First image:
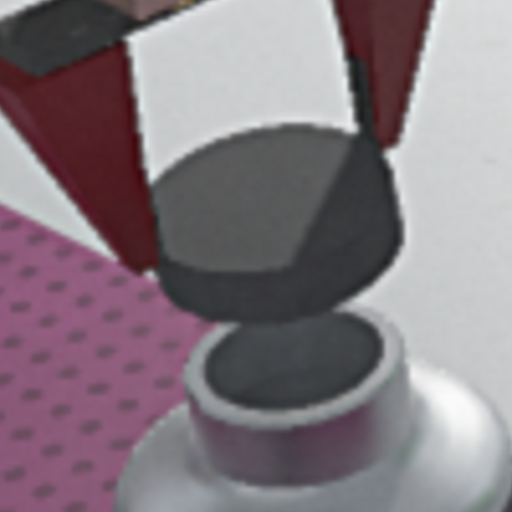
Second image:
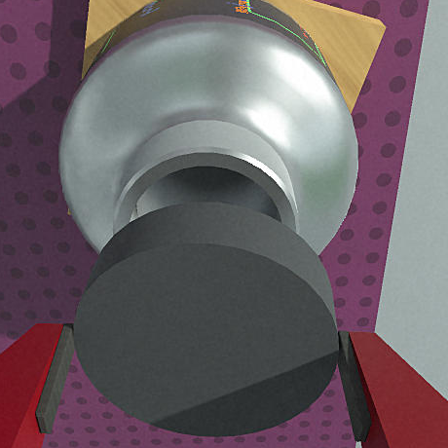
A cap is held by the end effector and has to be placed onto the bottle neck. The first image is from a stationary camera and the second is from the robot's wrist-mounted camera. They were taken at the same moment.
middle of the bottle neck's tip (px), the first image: (293,358)
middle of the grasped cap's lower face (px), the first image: (280,249)
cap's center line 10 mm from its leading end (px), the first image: (271,212)
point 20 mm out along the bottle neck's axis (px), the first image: (279,282)
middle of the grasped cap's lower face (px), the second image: (209,308)
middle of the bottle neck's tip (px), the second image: (205,238)
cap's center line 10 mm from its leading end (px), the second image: (206,339)
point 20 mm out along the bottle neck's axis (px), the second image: (204,284)
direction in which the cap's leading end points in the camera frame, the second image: [0.08, -0.66, 0.75]
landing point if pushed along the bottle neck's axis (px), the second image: (211,240)
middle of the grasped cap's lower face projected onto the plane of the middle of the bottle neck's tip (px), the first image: (300,356)
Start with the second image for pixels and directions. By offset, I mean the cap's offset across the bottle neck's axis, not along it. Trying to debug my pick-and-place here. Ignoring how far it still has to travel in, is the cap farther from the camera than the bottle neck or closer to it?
Farther
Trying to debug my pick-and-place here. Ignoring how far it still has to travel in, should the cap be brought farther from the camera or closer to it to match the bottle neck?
Closer
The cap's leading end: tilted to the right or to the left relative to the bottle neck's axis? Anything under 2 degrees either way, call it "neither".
right
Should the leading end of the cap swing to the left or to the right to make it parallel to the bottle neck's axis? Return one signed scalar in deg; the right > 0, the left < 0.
-3
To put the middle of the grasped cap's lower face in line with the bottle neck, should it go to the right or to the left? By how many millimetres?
1.3 mm left
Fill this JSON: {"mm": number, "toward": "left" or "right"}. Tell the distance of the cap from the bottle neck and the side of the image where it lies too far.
{"mm": 1.3, "toward": "right"}
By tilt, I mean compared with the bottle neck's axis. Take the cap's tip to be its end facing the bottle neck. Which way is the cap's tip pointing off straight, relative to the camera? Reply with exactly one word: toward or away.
toward
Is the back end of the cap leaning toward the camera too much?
No
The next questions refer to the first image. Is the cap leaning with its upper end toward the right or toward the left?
Its upper end is leaning toward the left.
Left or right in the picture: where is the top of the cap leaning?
Left
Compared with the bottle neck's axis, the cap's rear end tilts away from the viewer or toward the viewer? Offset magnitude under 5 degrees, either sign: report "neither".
neither
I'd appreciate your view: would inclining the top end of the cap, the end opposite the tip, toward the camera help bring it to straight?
No
